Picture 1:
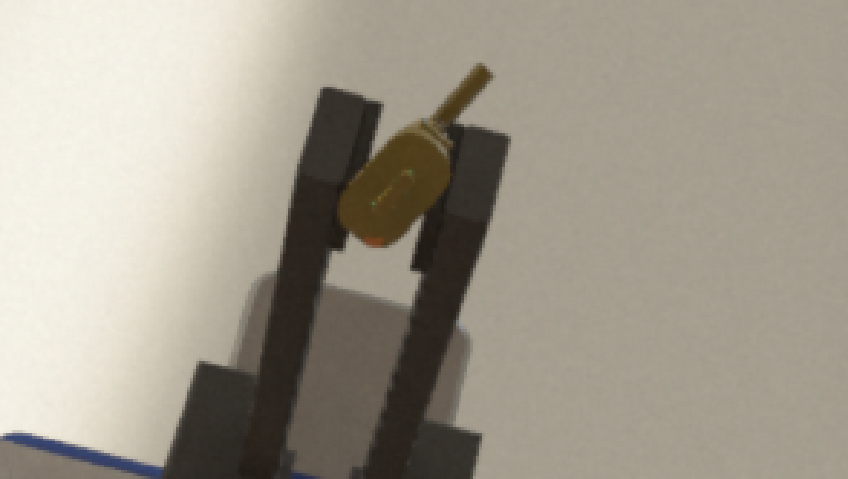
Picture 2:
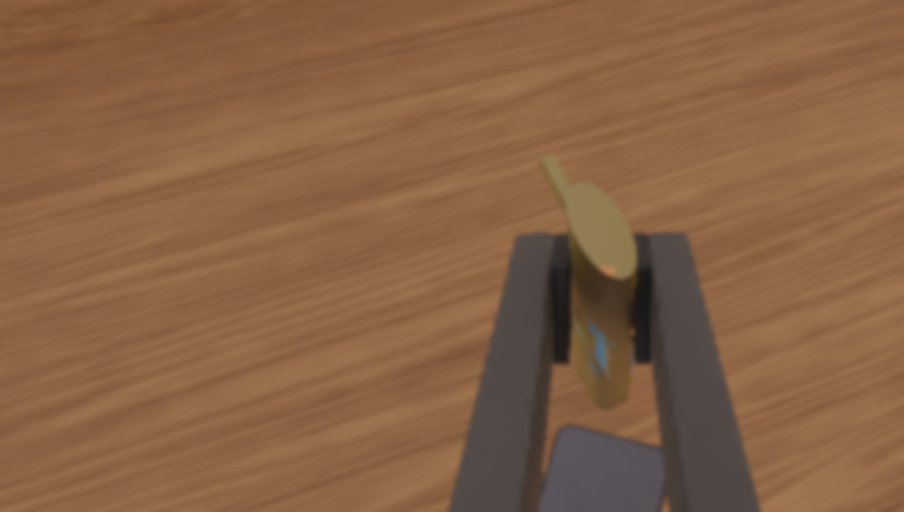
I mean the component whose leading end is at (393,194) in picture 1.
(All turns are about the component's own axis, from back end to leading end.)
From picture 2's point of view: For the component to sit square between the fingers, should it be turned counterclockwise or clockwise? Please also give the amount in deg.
Clockwise, 27°

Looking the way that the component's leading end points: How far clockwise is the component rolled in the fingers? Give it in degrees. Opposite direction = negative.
-27

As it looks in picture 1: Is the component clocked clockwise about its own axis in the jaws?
Yes

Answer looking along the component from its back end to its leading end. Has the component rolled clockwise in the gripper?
No

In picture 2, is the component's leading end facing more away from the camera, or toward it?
Away
